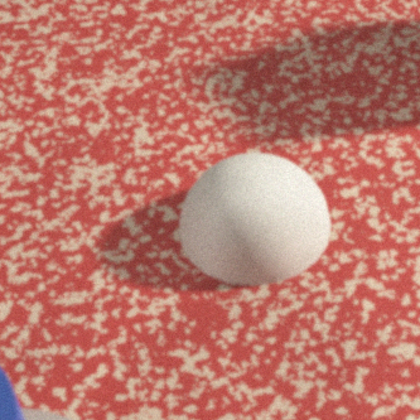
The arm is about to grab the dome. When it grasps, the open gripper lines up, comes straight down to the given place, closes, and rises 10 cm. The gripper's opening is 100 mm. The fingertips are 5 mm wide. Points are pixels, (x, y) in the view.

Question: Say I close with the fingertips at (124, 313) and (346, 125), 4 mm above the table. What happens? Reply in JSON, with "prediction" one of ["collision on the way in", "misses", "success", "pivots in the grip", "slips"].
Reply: {"prediction": "success"}
